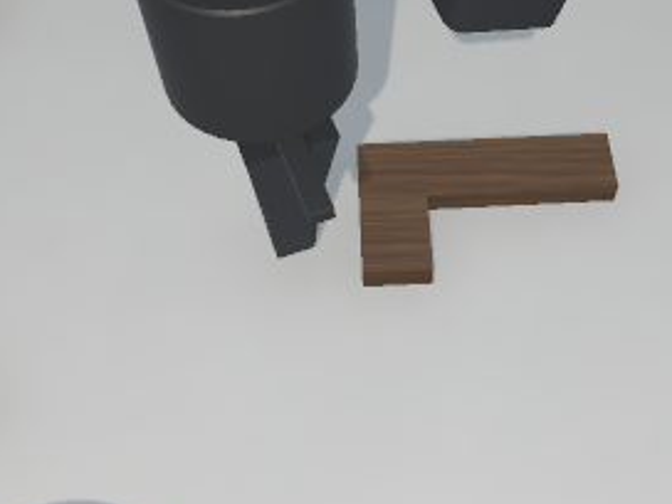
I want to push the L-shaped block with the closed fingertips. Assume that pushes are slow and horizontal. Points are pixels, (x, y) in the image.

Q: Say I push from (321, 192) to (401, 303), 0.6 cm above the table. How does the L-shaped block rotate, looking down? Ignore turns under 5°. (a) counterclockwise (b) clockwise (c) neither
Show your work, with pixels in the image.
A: In the image, it goes mostly down.
The center of mass is at (463, 188).
The push's line passes left of the center of mass.
Pushing down, left of the center of mass, turns it counterclockwise.
Answer: a
